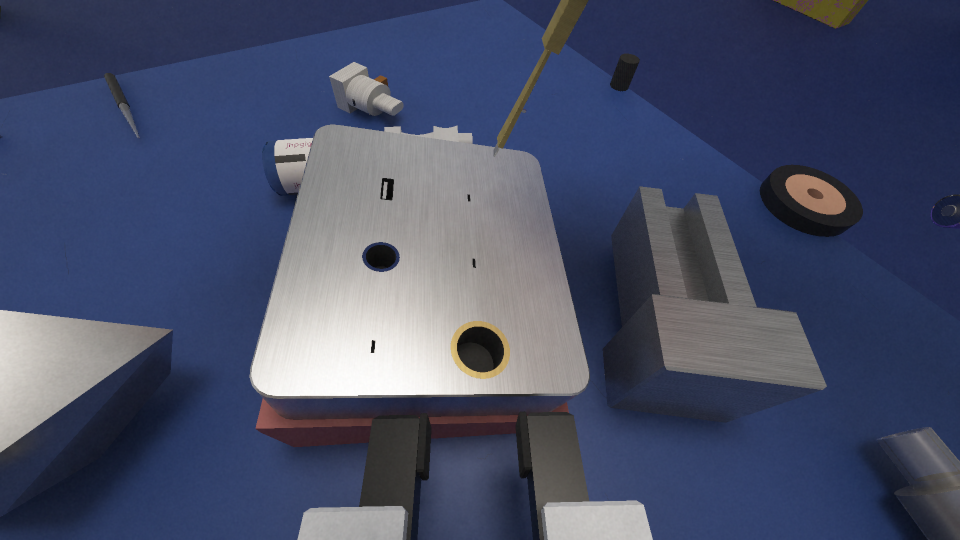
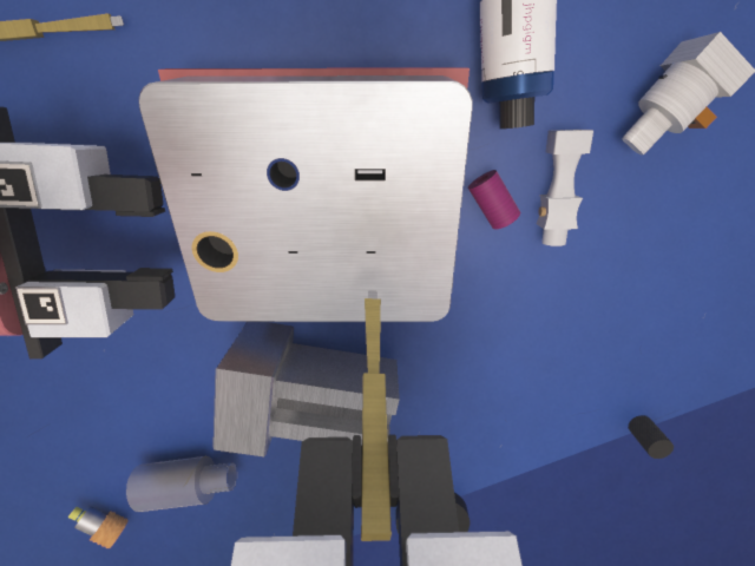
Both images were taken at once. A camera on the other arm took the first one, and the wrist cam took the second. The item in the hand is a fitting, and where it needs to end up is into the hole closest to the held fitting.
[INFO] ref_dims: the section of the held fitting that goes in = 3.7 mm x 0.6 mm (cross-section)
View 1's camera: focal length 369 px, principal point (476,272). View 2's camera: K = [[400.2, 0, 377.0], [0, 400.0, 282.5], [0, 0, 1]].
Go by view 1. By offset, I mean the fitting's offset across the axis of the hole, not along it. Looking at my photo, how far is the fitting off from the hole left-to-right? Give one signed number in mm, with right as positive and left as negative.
+4.7 mm

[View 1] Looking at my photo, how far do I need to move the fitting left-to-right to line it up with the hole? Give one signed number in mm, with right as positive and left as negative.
-4.7 mm

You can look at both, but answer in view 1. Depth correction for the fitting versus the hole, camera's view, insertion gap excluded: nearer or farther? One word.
nearer

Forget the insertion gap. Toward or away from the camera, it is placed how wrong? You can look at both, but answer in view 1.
Too far away from the camera

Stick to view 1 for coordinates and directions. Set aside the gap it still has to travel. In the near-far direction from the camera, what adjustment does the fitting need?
Move it nearer the camera.

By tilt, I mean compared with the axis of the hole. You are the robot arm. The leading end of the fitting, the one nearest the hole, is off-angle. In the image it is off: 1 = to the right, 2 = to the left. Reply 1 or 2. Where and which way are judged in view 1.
2

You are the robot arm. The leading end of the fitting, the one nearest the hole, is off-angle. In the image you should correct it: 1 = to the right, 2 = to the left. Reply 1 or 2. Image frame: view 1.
1

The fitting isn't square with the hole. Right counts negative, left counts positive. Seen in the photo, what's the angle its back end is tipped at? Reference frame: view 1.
-9°

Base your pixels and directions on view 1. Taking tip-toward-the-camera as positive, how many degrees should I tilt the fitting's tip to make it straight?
-4 degrees

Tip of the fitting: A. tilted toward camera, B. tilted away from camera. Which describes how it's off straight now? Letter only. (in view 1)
A
